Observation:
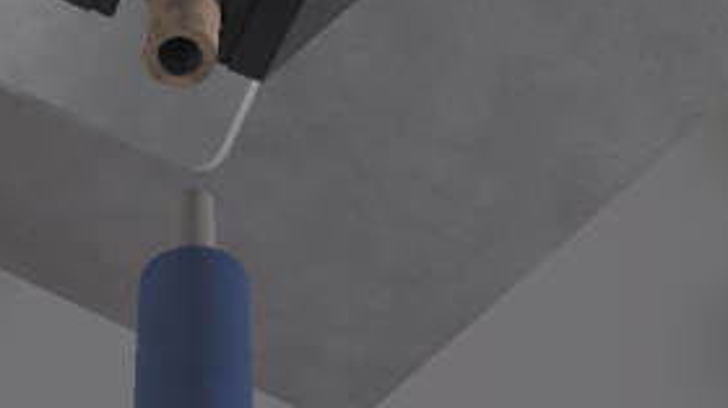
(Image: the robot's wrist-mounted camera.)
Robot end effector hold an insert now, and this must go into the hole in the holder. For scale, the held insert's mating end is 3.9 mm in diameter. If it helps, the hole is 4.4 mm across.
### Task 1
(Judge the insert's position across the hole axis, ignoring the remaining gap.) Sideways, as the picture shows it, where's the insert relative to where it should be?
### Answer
Too far right
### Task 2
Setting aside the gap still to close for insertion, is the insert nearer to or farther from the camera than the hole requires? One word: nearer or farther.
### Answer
farther
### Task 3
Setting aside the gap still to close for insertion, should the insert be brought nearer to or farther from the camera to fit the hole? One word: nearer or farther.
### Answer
nearer
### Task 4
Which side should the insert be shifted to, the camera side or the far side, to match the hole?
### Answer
The camera side, 7.5 mm.
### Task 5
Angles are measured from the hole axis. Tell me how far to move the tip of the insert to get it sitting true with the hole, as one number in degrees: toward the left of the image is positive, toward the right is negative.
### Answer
-3°
